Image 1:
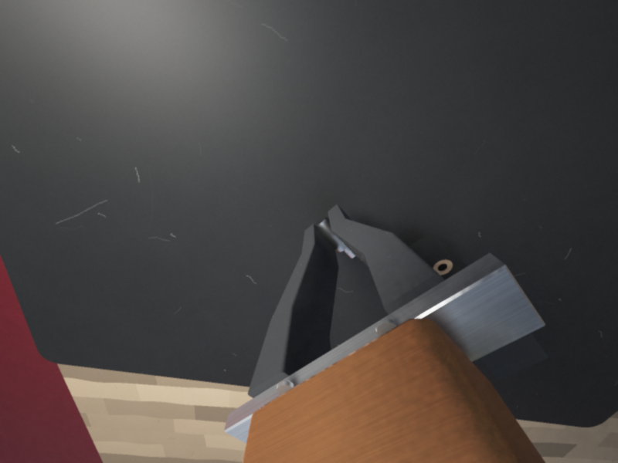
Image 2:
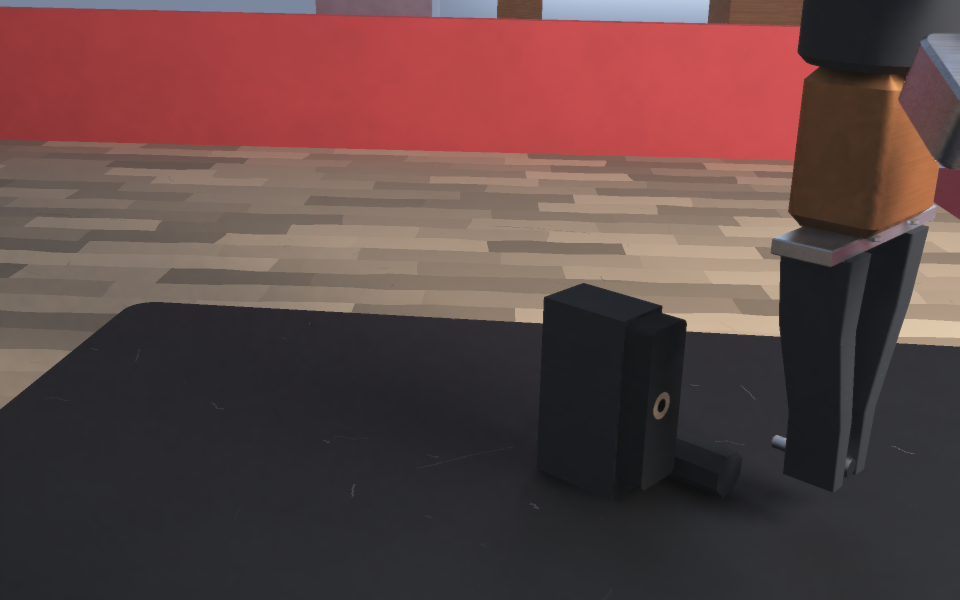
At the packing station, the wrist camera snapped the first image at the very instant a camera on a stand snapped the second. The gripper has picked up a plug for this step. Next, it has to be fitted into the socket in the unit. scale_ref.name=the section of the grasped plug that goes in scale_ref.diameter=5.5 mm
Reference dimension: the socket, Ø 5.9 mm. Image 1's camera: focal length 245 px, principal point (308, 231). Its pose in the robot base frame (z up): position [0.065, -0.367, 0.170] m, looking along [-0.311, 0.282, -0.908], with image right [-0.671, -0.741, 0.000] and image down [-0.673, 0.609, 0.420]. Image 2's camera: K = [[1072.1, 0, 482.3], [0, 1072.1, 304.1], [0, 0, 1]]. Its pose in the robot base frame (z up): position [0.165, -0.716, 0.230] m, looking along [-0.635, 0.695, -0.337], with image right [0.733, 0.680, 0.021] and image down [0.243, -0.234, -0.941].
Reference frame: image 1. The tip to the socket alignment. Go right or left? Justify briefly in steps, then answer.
Tip at (354, 255), socket at (442, 267)
Gap along the axis ≈ 31.5 mm
Pushed straight in, it lands at (381, 283)
Its miss has a component of 56.7 px left
Scale that way ≈ 1.54 px/mm
Offset = 56.7 / 1.54 = 36.8 mm
Answer: Right
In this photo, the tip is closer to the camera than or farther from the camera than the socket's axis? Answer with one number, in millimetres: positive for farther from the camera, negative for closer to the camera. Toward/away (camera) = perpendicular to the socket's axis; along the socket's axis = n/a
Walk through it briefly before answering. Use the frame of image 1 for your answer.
Image 1: tip at (354, 255), socket at (442, 267)
Image 2: tip at (773, 440), socket at (661, 405)
Let g be the gap along the axis, d the offset away from image 1's camera, and s the offset to the right in image 1
s ≈ -36.8 mm
In image 1 it looks 34.7 mm out along the axis: 0.74 g + 0.67 d + 0.1 s = 34.7
In image 2 it looks -2.1 mm across the axis (down is positive): 0.82 d + 0.57 s = -2.1
Solving: g = 31.0 mm, d = 23.0 mm
Answer: 23.0
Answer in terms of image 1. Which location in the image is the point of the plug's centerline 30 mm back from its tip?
(325, 225)
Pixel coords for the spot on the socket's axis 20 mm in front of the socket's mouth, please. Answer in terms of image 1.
(425, 245)
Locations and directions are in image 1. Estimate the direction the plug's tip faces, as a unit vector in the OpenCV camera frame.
[0.67, 0.67, 0.31]
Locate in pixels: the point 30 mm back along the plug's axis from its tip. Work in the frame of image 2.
(840, 464)
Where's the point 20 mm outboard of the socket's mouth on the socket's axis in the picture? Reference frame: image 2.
(703, 420)
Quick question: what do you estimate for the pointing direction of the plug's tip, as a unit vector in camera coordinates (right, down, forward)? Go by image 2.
[-0.73, -0.24, 0.63]
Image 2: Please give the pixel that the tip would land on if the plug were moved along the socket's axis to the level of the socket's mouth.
(708, 417)
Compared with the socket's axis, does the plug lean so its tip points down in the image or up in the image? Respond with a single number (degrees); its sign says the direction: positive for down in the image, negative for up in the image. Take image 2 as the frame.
0
